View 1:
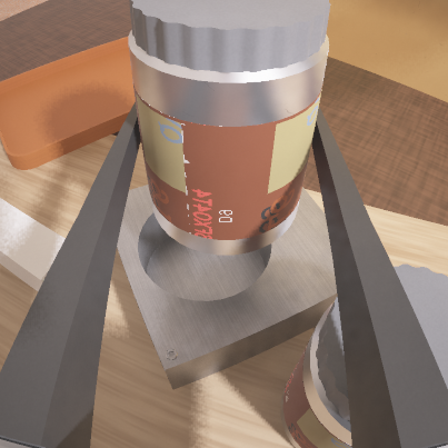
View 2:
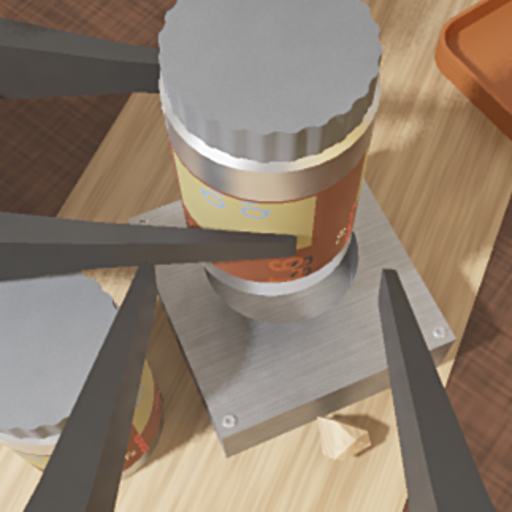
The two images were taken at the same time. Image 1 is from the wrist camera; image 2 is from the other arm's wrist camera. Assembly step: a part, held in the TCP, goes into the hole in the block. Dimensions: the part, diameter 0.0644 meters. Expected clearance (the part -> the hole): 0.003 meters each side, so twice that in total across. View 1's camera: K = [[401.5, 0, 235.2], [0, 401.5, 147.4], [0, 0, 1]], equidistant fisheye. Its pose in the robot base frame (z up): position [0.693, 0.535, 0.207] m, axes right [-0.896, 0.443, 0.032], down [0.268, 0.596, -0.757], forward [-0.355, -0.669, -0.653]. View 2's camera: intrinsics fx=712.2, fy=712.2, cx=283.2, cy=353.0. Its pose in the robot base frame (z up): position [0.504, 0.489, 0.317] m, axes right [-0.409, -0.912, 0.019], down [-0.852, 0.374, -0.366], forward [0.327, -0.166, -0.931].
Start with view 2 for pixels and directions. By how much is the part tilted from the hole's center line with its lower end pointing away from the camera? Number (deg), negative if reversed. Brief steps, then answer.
If it were straight, the part would be seen about 32° from end-on
It's seen about 32° from end-on
Its tail end leans 32 - 32 = 0°
Answer: 0

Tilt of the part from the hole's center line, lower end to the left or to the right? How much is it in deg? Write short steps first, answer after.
Lower end at (270, 223)
50 mm back along its center line: (270, 142)
If it were straight, that would be at (270, 142)
The difference has a component of 0.0 px to the left
At about 3.05 px/mm, that's 0.0 / 3.05 = 0.0 mm
Its tail end leans asin(0.0 / 50) = 0° that way
Answer: 0°

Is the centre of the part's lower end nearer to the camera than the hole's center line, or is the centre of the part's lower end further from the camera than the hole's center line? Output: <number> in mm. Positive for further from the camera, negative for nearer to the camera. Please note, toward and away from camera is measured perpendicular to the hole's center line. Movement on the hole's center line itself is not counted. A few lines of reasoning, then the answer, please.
View 2: lower end at (270, 223), hole at (280, 252)
View 1: lower end at (225, 197), hole at (204, 241)
Let g be the gap along the axis, d the offset away from view 2's camera, and s the offset to the right in view 2
s ≈ -4.7 mm
In view 2 it looks 10.9 mm out along the axis: 0.49 g + 0.87 d + 0.01 s = 10.9
In view 1 it looks 9.9 mm across the axis (right is positive): -1.0 d + 0.06 s = 9.9
Solving: g = 40.4 mm, d = -10.2 mm
Answer: -10.2

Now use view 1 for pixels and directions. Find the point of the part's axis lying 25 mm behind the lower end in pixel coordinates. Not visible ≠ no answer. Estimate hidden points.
(225, 154)

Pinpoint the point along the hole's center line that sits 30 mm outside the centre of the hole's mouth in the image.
(202, 204)

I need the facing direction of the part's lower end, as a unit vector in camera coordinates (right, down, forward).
[-0.03, 0.76, 0.65]

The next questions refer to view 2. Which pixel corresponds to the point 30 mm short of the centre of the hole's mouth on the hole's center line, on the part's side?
(282, 216)

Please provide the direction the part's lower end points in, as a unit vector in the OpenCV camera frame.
[-0.02, 0.37, 0.93]

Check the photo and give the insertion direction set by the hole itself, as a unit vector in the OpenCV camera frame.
[-0.02, 0.37, 0.93]

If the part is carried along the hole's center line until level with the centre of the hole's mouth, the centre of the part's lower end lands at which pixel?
(270, 272)

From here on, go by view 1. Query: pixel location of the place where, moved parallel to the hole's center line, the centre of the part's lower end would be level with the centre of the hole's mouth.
(224, 249)

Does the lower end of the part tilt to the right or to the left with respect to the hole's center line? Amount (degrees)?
0°
